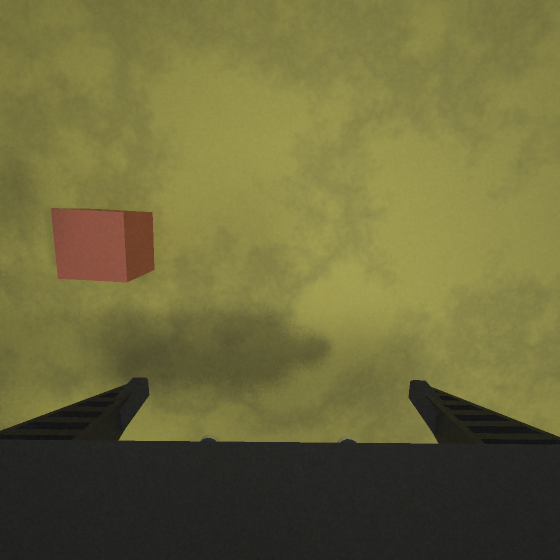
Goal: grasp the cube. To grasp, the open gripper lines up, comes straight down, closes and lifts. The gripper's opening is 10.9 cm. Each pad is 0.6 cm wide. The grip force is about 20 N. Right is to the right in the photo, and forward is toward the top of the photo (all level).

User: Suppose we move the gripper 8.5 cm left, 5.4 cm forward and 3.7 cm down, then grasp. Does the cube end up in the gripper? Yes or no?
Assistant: Yes

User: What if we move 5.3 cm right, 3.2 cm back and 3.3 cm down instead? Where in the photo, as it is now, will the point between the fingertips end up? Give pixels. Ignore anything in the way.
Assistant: (375, 406)

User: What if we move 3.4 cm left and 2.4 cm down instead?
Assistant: (210, 360)
